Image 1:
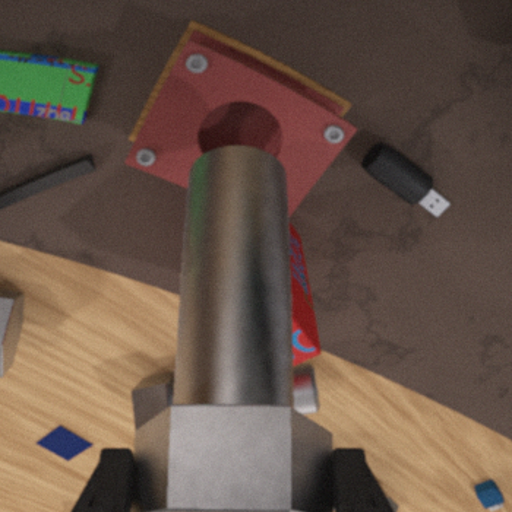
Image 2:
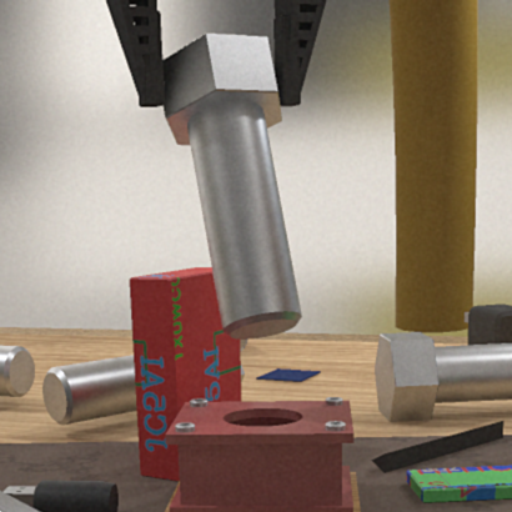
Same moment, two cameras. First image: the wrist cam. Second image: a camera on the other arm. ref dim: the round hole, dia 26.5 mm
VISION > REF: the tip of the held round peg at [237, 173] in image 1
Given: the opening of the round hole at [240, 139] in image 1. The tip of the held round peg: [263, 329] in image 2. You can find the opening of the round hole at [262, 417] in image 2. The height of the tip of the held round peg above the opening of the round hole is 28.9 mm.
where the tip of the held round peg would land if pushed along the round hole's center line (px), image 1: [237, 139]
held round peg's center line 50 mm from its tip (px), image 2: [237, 183]
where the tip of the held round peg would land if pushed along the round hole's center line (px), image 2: [265, 416]
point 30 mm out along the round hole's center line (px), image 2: [260, 326]
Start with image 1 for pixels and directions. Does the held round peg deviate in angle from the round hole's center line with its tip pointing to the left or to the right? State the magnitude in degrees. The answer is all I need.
right, 2°
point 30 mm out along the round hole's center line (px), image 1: [241, 175]
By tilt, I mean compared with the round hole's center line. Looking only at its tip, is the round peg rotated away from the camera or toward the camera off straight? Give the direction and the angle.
Toward the camera, 23°
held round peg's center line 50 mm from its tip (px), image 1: [234, 335]
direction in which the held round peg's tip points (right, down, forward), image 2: [0.17, 0.98, -0.12]
